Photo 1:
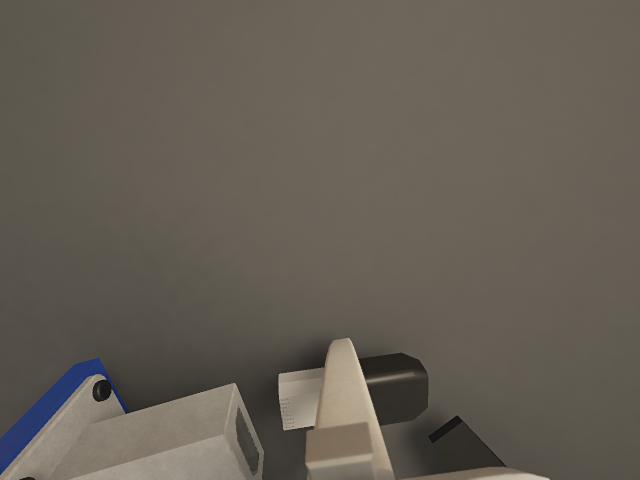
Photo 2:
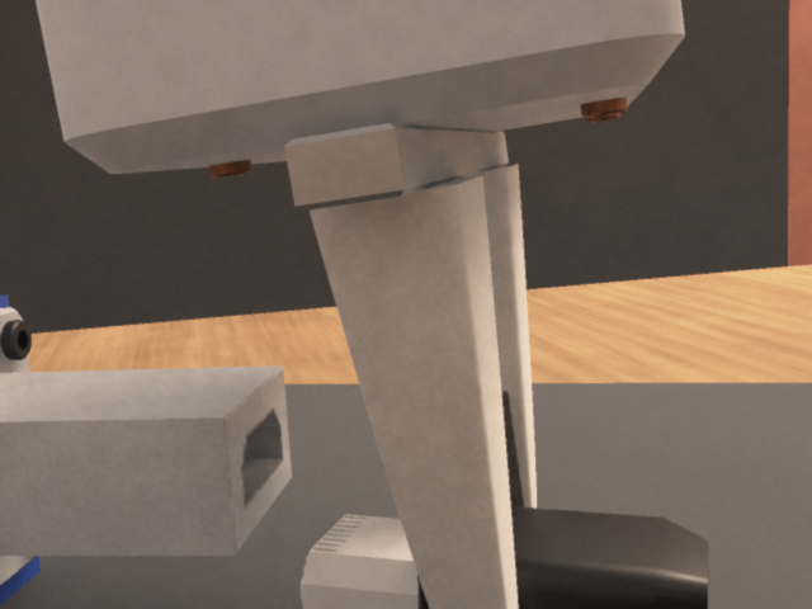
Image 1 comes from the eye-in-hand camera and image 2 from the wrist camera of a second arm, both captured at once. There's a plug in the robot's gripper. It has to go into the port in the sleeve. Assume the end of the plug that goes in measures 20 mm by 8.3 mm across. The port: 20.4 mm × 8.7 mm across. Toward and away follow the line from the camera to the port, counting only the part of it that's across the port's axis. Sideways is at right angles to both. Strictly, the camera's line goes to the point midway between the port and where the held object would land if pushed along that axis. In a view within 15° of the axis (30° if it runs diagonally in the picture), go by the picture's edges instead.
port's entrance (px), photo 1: [247, 444]
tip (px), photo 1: [281, 405]
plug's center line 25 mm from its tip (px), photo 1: [349, 394]
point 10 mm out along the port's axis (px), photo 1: [278, 434]
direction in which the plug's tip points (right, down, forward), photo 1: [-0.99, 0.11, -0.09]
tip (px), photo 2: [327, 559]
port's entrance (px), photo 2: [262, 451]
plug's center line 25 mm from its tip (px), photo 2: [496, 575]
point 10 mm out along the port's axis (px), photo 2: [328, 450]
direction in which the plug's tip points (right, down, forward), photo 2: [-0.95, -0.01, 0.30]
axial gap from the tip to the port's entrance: 10 mm
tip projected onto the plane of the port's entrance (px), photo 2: [264, 558]
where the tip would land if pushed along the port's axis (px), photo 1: [255, 412]

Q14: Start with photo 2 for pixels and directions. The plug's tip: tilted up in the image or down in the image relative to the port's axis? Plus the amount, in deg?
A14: 4 deg up

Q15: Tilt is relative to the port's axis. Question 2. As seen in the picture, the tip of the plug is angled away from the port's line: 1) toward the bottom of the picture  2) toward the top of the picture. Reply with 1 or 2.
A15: 2

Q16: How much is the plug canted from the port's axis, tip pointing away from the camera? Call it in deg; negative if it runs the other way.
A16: 9

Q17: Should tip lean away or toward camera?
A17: toward

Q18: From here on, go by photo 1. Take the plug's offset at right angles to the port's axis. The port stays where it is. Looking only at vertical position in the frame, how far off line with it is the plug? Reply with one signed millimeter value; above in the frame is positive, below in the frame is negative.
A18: +8 mm

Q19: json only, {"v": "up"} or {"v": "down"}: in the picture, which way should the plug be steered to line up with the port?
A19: {"v": "down"}

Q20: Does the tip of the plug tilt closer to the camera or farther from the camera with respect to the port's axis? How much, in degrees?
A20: 8 deg closer
